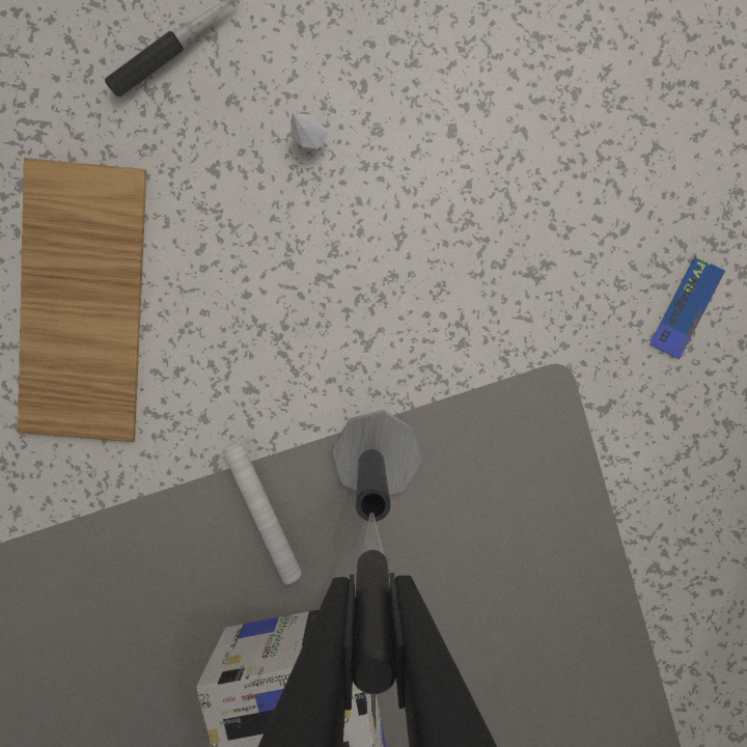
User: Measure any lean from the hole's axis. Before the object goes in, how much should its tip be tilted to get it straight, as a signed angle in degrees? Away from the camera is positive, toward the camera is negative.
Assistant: -2°
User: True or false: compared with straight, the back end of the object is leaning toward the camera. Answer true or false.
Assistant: true
